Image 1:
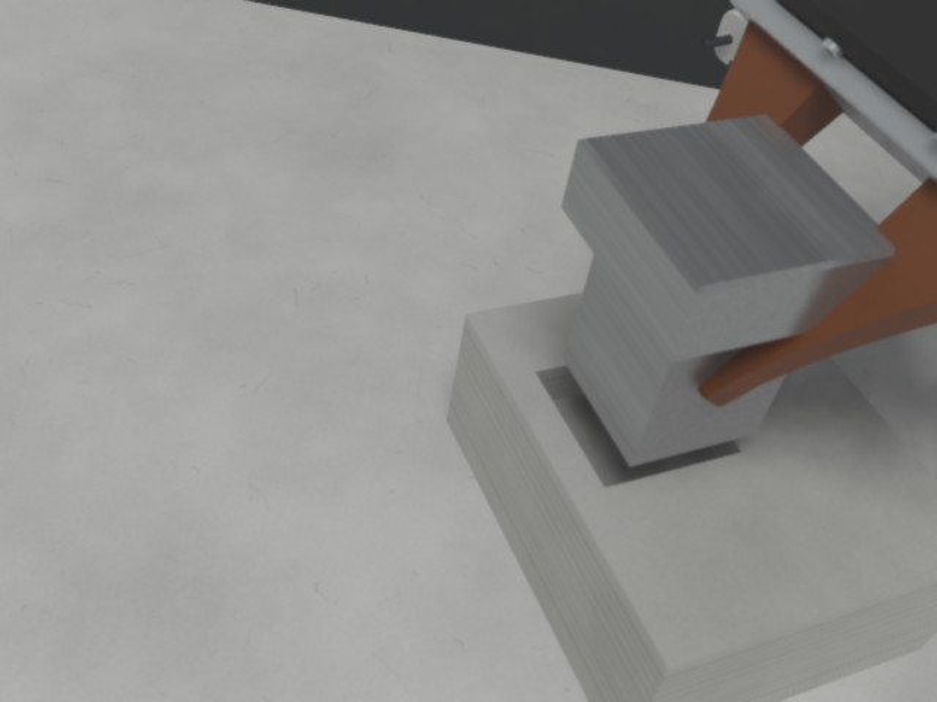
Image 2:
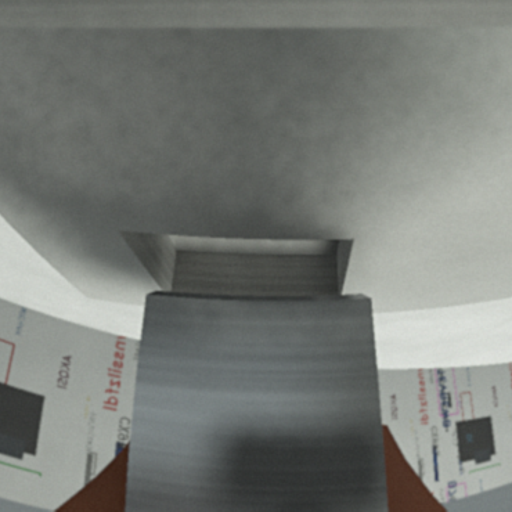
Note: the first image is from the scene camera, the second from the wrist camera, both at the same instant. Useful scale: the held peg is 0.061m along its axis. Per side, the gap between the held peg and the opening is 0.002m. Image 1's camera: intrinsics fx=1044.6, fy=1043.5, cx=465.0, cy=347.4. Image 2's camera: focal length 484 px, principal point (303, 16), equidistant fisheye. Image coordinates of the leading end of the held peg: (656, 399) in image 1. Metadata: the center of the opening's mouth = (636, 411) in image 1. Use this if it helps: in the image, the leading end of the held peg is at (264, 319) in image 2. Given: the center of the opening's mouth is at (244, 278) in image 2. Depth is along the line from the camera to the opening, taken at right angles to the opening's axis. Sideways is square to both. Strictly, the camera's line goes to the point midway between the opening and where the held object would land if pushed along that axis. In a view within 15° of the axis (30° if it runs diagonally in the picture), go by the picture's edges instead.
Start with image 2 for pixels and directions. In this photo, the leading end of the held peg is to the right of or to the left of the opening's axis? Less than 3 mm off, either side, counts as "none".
right

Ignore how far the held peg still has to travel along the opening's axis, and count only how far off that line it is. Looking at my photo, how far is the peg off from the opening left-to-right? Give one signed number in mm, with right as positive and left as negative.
+4.1 mm

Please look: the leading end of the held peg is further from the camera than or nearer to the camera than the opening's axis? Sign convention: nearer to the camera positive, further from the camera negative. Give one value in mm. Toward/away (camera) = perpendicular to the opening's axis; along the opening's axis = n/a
1.2

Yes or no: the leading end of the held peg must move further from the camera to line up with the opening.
yes

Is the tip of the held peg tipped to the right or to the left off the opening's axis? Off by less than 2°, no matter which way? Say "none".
none
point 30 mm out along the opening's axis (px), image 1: (669, 321)
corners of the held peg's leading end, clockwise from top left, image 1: (569, 365), (679, 341), (746, 434), (630, 464)
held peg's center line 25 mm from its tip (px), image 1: (686, 323)
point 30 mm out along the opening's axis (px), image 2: (236, 434)
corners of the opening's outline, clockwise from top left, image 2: (117, 229), (354, 238), (339, 305), (169, 299)
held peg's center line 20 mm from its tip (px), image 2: (263, 427)
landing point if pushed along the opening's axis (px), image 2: (266, 277)
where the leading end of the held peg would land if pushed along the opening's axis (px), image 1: (647, 423)
